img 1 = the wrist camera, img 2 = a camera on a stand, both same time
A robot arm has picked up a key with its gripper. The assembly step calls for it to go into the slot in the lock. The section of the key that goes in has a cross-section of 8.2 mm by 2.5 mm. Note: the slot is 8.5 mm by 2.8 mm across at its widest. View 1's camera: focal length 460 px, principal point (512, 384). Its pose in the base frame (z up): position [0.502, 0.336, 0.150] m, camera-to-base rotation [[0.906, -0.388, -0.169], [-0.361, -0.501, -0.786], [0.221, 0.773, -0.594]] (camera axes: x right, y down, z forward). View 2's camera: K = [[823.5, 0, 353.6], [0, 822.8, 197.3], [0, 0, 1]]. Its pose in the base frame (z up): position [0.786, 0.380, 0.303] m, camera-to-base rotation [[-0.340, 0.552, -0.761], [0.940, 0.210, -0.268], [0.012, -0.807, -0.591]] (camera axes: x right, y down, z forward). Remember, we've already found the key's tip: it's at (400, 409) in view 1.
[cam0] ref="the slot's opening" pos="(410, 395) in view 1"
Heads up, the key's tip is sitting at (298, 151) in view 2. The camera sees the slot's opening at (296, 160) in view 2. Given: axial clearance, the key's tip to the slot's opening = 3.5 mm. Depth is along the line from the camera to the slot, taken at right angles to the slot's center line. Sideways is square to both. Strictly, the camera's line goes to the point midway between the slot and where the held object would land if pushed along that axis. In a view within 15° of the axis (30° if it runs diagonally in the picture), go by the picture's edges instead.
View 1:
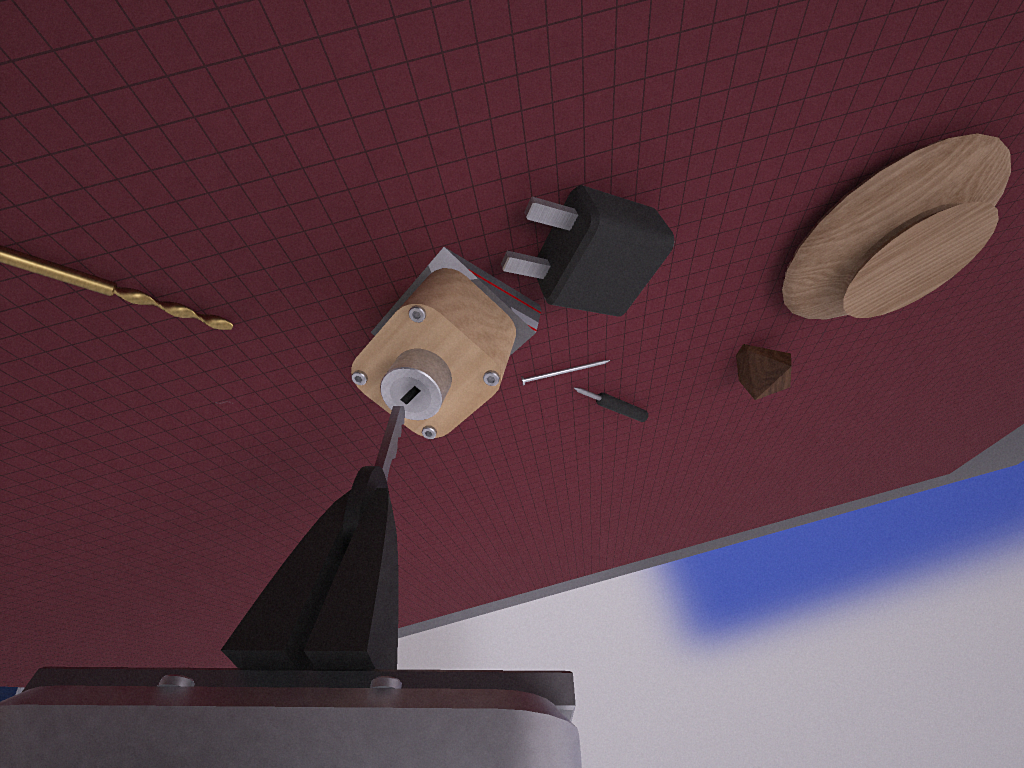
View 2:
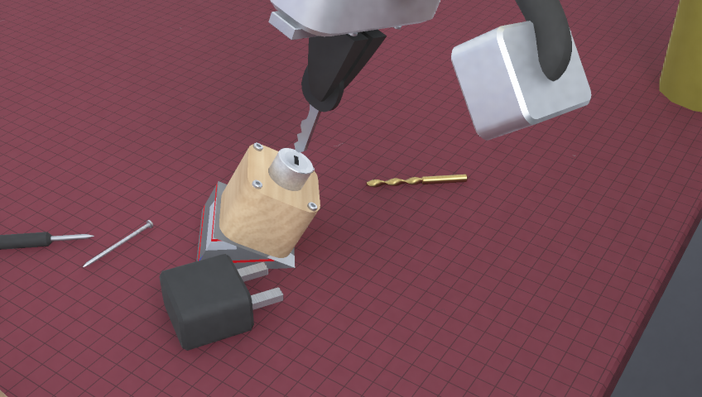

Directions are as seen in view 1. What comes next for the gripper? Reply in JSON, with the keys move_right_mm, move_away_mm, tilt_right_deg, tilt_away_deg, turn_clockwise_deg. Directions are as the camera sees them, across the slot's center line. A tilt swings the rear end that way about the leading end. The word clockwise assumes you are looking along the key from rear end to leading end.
{"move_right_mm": 0.4, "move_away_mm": -4.2, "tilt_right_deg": -10, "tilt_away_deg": -1, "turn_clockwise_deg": 42}
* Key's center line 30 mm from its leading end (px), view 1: (379, 481)
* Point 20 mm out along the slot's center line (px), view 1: (387, 432)
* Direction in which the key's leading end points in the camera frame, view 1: [0.01, -0.63, 0.78]
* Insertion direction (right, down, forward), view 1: [0.15, -0.53, 0.83]
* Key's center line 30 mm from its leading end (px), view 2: (315, 105)
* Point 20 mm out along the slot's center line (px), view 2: (313, 132)
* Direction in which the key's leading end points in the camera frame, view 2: [-0.33, 0.77, 0.55]
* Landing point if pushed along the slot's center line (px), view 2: (295, 155)
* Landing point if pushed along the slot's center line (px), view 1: (404, 403)
